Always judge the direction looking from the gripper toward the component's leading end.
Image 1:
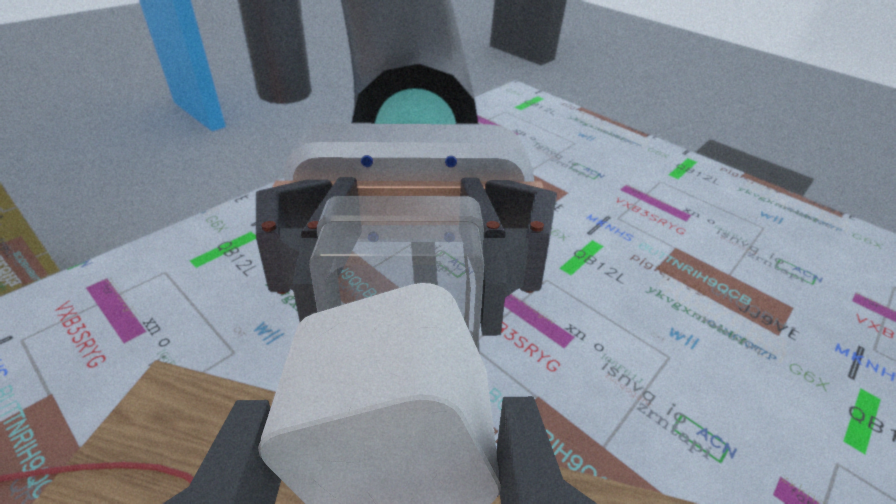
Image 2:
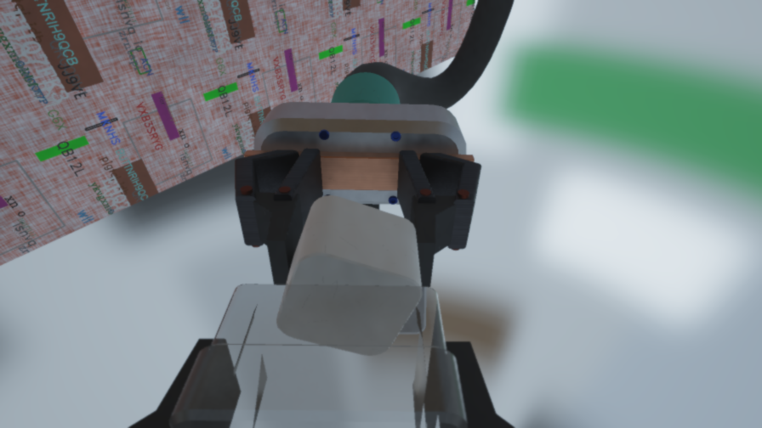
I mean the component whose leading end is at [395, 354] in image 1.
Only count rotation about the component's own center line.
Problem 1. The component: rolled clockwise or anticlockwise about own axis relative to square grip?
anticlockwise
